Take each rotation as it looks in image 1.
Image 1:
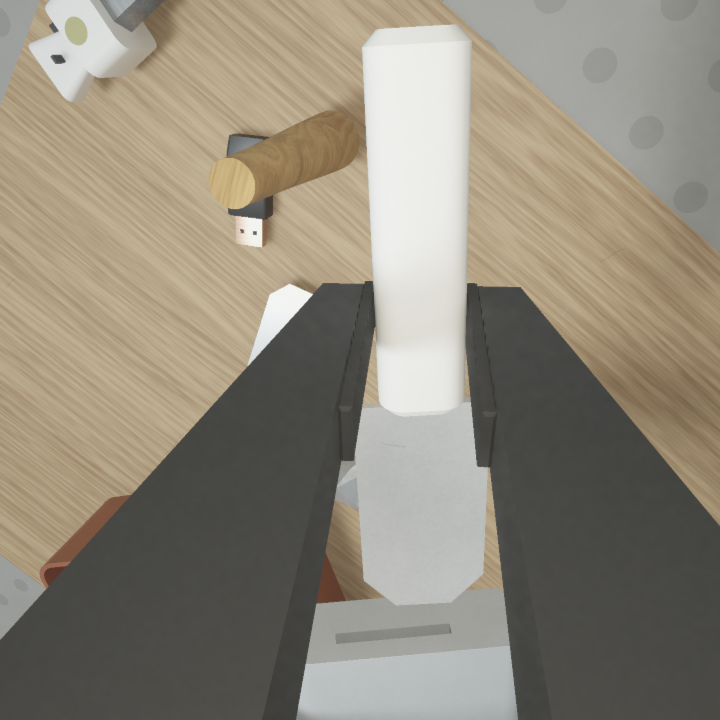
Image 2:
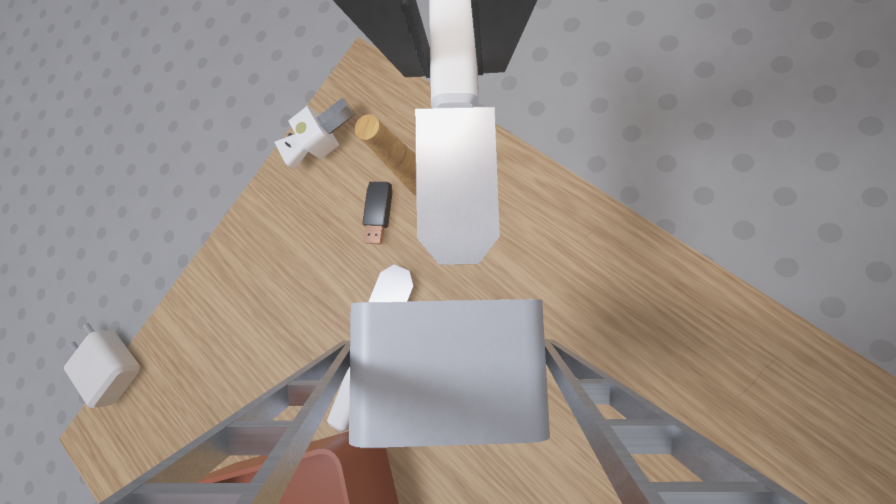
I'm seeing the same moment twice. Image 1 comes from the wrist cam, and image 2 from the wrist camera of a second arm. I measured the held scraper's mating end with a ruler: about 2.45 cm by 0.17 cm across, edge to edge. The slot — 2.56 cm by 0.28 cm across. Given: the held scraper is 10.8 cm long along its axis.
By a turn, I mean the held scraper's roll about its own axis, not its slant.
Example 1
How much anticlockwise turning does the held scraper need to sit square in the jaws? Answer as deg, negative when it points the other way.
-7
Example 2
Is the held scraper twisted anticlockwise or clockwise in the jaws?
anticlockwise
